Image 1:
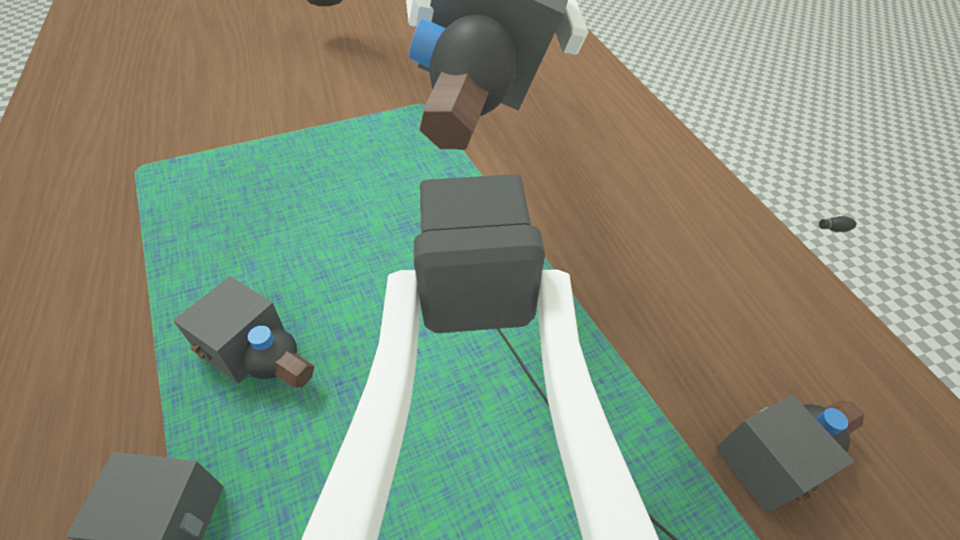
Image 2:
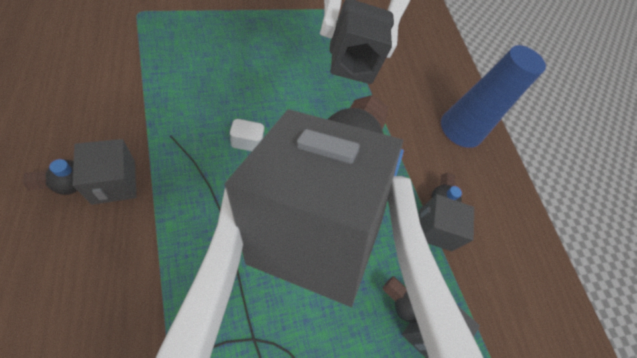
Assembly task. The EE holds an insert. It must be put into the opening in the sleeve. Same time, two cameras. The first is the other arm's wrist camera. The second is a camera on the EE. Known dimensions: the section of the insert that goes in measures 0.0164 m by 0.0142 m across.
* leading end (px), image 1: [445, 131]
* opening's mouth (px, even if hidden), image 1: [471, 215]
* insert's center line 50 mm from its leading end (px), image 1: [493, 21]
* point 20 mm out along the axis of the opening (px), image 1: [465, 160]
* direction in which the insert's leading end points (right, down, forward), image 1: [-0.27, 0.83, -0.48]
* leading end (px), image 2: [370, 111]
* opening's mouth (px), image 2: [359, 60]
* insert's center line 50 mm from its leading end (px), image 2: [326, 192]
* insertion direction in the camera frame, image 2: [0.07, -0.85, 0.52]
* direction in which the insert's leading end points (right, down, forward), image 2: [0.38, -0.66, 0.65]
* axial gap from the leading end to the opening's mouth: 31.0 mm
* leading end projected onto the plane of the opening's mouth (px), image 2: [370, 61]
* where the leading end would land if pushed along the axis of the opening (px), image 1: [451, 213]
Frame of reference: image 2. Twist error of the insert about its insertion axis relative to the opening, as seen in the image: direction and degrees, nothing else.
counterclockwise 16°
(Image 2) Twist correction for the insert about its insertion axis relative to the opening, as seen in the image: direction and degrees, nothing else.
clockwise 16°
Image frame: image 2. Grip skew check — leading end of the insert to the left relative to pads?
no
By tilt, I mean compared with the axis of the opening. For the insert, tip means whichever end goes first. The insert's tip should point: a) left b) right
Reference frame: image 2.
a
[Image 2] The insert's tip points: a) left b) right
b
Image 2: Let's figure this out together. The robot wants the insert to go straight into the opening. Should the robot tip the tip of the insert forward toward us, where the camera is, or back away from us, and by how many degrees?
Forward toward us, 15 degrees.
